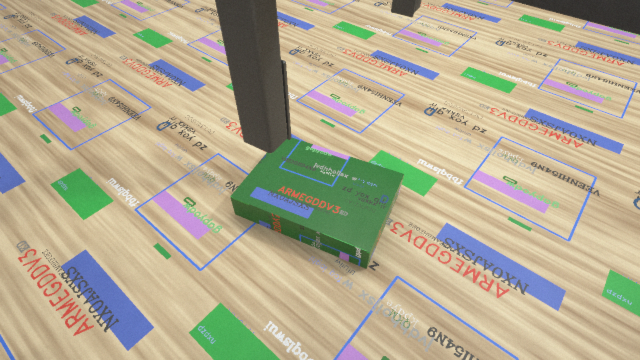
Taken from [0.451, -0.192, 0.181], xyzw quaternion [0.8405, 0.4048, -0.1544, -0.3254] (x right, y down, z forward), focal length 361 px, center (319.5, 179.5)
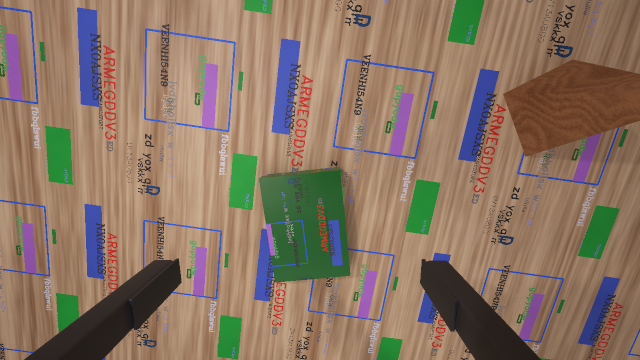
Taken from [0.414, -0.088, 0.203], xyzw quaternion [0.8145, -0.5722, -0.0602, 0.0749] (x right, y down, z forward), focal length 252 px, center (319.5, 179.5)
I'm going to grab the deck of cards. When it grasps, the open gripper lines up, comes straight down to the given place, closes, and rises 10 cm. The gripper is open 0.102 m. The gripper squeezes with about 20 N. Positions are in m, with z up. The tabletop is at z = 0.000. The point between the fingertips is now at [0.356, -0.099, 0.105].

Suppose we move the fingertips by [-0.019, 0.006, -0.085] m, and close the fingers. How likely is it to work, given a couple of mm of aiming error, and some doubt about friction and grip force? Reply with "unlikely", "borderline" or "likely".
unlikely
